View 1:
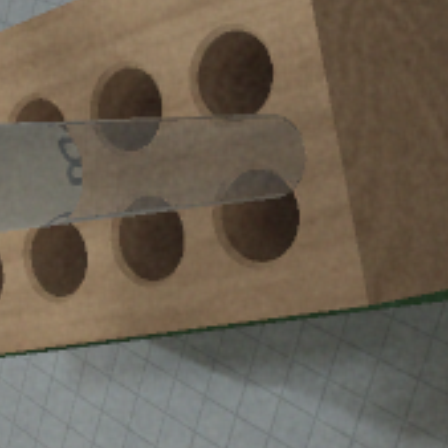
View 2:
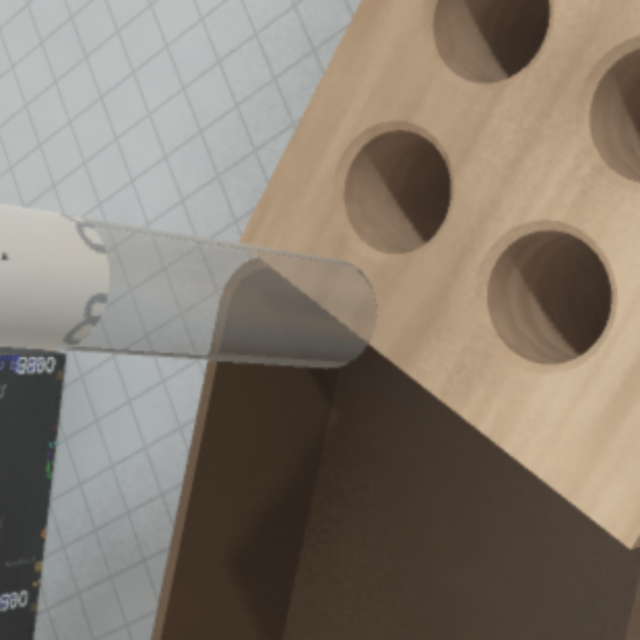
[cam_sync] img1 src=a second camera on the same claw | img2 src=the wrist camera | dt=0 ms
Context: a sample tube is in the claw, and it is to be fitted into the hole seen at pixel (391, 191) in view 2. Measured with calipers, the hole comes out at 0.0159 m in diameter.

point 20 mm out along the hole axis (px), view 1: x=182, y=222
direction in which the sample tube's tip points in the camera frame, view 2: [0.67, 0.11, 0.74]
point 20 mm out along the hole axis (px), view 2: x=299, y=181
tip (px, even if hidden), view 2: x=334, y=313
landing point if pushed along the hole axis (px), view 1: x=314, y=154
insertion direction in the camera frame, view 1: [0.70, -0.02, 0.71]
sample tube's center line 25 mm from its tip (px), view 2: x=205, y=298
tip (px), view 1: x=273, y=155
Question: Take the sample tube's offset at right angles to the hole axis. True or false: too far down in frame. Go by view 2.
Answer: True
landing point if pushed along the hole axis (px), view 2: x=386, y=313
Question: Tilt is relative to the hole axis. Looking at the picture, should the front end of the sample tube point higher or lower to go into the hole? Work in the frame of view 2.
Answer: higher
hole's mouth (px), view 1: x=255, y=216
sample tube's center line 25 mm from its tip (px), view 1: x=166, y=164
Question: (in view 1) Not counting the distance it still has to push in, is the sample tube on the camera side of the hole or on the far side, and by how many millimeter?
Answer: On the camera side, 12.2 mm.
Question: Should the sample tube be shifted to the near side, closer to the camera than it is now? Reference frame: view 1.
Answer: No
